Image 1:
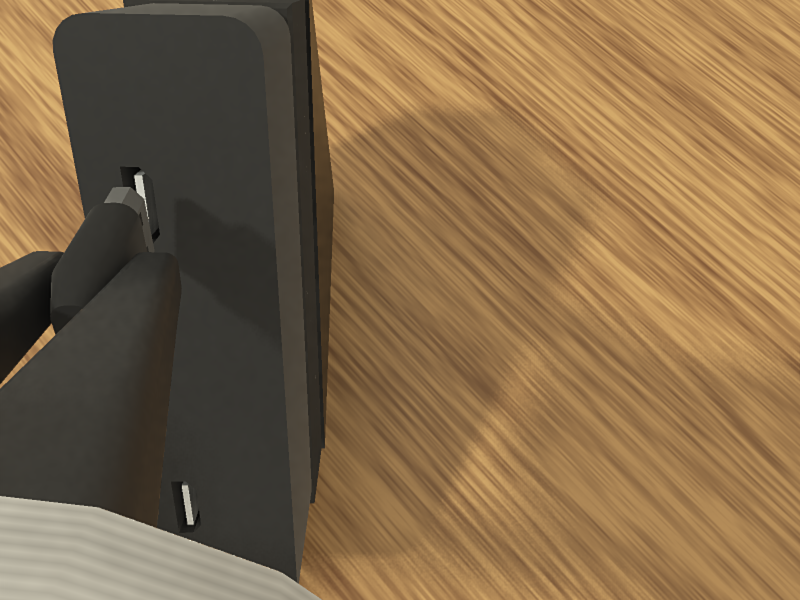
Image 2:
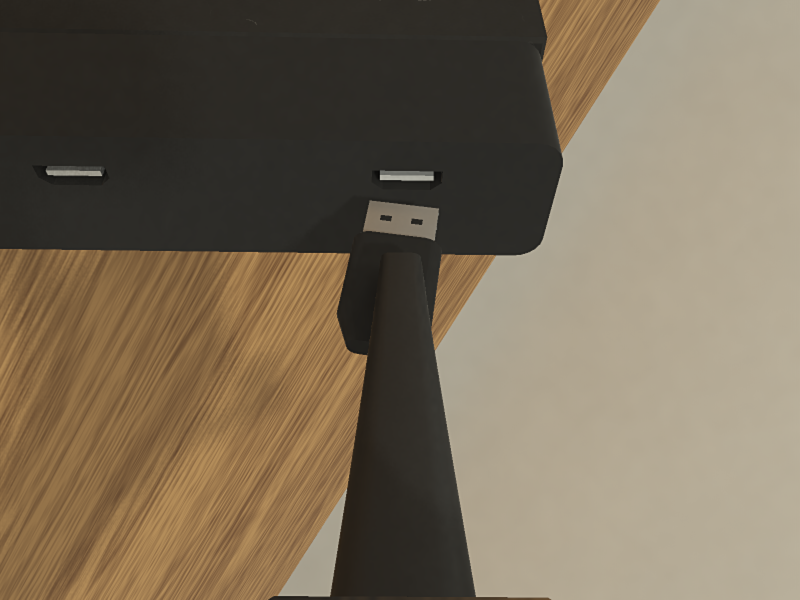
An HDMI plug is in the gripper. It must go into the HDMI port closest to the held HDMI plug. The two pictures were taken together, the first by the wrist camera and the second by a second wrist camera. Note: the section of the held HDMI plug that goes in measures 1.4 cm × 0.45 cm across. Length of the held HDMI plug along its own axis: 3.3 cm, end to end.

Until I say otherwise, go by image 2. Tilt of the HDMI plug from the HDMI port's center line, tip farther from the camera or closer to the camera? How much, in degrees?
Closer, 4°
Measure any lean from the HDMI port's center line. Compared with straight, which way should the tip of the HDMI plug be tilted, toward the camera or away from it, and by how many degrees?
Away from the camera, 4°
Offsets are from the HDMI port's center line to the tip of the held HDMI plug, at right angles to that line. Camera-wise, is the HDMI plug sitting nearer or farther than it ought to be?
farther
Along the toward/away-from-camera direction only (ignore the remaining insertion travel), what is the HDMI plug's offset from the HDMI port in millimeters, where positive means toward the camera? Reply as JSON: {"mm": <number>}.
{"mm": -1.4}
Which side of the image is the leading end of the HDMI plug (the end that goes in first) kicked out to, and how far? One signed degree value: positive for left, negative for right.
-8°
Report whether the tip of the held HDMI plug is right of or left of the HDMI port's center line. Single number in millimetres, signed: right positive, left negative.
-0.6
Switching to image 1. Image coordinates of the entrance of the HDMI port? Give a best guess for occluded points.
[141, 207]
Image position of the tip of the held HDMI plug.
[136, 225]
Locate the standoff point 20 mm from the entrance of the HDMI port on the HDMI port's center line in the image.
[99, 249]
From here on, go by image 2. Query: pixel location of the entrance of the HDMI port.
[406, 180]
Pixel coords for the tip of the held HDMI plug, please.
[404, 210]
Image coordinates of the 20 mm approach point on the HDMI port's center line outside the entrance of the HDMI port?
[407, 252]
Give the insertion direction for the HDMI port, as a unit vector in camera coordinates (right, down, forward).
[0.00, -0.79, 0.61]
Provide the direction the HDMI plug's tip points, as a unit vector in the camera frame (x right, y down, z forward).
[0.14, -0.83, 0.54]
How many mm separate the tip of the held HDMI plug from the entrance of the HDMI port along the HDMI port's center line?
7.5 mm
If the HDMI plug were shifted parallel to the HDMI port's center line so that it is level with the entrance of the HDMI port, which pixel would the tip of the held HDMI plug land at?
[404, 185]
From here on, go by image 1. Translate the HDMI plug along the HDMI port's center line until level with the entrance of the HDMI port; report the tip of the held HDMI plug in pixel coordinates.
[149, 210]
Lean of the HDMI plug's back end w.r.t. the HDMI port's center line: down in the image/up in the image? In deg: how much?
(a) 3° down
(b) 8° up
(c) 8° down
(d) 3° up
c
